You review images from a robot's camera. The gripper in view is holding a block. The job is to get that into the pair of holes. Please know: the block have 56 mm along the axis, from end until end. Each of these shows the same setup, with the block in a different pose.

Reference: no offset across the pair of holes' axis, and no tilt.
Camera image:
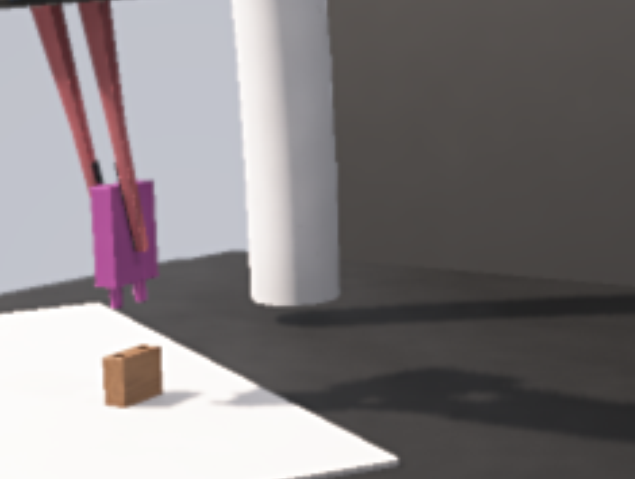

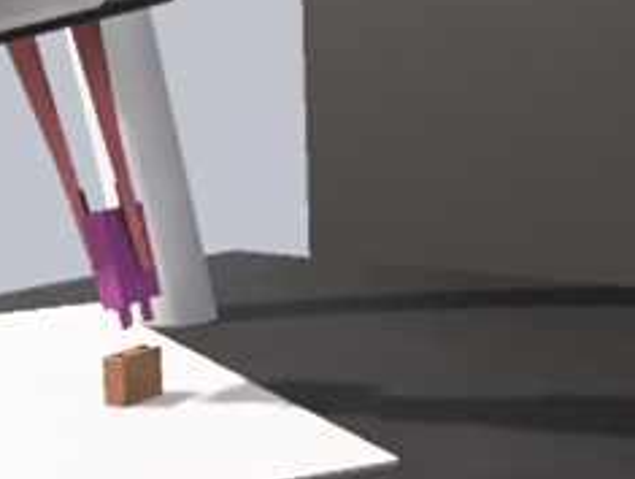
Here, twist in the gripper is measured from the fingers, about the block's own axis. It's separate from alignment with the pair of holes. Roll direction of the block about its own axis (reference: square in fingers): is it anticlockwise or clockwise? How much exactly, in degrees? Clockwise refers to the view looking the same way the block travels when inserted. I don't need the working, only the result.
Clockwise, 20°
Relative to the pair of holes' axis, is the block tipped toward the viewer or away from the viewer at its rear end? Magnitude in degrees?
Away, 6°

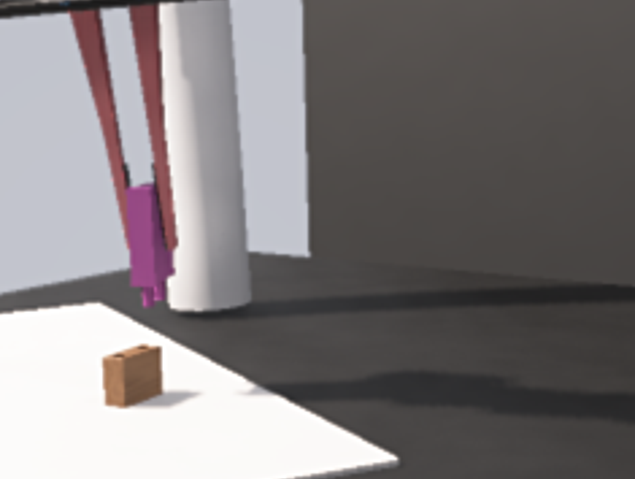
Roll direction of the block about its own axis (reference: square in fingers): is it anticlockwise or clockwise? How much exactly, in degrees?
0°
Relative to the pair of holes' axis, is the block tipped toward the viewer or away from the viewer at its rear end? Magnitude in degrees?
0°

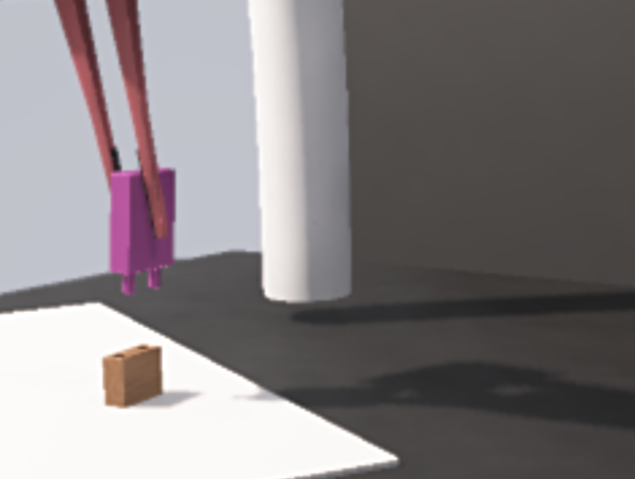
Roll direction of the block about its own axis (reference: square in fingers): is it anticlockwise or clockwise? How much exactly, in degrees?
Clockwise, 4°
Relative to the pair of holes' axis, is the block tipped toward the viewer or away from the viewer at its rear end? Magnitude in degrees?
Toward, 3°

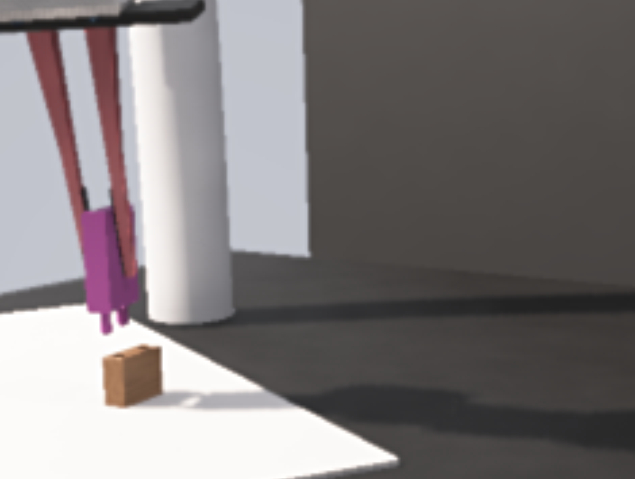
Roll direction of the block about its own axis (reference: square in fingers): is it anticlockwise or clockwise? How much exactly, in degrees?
Clockwise, 3°
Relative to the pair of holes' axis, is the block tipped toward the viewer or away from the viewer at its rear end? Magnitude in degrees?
0°

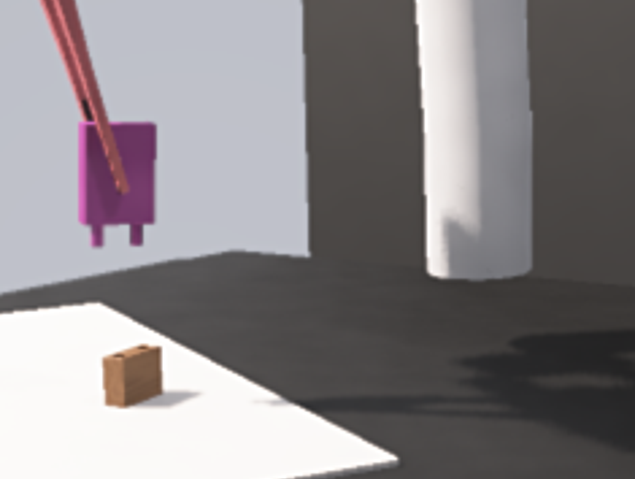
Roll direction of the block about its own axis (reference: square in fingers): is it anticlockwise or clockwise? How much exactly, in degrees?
0°
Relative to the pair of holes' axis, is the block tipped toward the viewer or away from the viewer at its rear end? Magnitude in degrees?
Toward, 3°

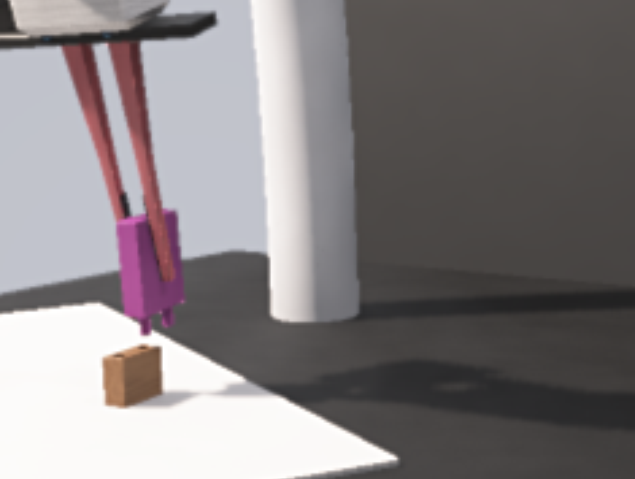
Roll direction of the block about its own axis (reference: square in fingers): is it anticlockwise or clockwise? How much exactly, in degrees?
0°
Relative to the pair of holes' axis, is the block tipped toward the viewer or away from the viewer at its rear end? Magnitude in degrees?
Toward, 4°

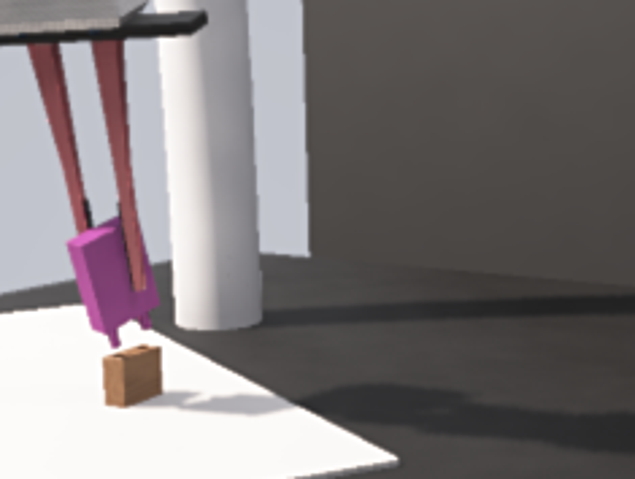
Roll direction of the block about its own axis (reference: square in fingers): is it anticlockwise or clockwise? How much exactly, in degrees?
Clockwise, 28°
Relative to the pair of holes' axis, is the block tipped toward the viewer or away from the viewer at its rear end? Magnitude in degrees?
Toward, 15°
